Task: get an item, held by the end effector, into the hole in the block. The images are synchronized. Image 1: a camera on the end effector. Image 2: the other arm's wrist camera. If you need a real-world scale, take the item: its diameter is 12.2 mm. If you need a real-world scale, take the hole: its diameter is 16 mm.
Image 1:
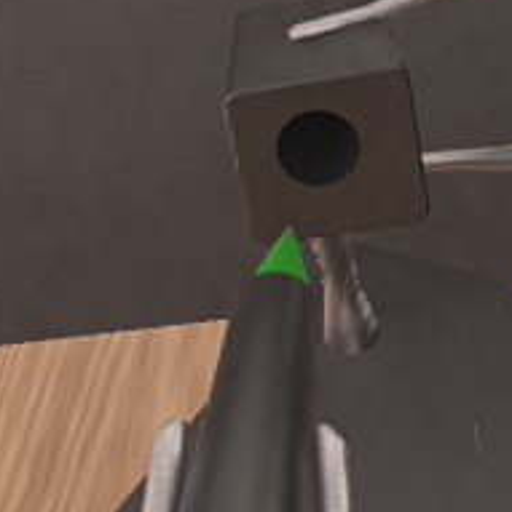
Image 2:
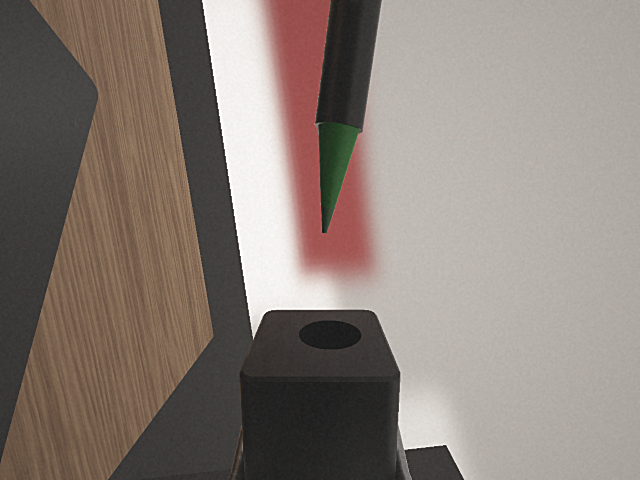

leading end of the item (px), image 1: [289, 230]
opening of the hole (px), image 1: [318, 148]
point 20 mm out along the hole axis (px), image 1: [323, 201]
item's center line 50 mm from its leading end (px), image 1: [259, 423]
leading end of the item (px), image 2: [324, 232]
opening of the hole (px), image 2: [329, 333]
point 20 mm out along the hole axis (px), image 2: [330, 257]
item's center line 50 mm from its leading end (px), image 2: [352, 28]
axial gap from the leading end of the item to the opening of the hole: 25.1 mm
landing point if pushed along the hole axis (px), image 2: [324, 323]
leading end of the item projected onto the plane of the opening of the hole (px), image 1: [287, 160]
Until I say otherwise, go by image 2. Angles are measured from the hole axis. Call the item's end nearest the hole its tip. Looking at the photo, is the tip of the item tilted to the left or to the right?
To the left.
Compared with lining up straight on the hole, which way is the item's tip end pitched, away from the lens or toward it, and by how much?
Toward the lens, 4°
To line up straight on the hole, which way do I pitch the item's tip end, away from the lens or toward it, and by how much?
Away from the lens, 4°
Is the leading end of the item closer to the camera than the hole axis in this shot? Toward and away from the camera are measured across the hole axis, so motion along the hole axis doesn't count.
no
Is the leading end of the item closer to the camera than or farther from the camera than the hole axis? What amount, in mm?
farther, 6.1 mm
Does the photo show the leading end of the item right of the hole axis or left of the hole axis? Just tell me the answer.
left
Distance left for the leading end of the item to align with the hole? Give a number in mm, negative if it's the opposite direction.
-1.6
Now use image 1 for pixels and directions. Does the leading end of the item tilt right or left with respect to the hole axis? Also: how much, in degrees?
right, 4 deg
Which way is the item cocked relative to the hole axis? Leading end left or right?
right
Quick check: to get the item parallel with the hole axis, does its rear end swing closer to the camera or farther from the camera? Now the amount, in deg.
farther, 7 deg
